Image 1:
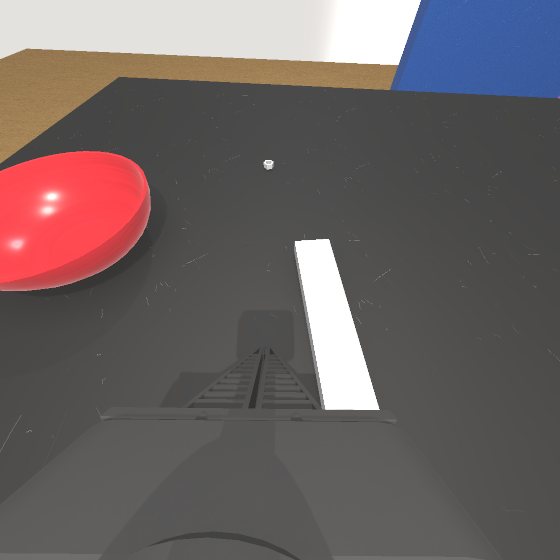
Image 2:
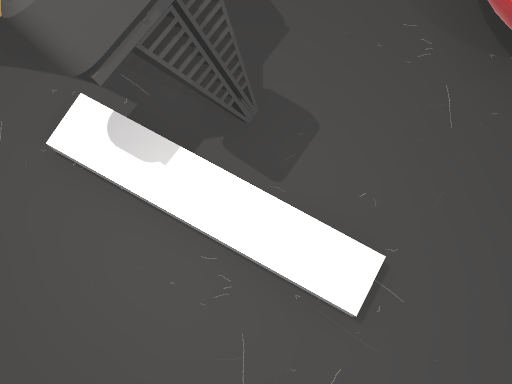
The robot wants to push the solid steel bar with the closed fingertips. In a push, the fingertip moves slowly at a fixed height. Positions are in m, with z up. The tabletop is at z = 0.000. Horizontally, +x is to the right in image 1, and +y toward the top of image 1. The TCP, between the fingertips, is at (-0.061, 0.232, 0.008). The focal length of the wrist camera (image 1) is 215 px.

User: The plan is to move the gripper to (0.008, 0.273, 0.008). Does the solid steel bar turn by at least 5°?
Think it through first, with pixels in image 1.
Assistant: The push goes from (265, 349) to (343, 303).
In image 1, it goes mostly right.
The center of mass is at (332, 336).
The push's line passes above the center of mass.
Pushing right, above the center of mass, turns it clockwise.
Answer: Yes.
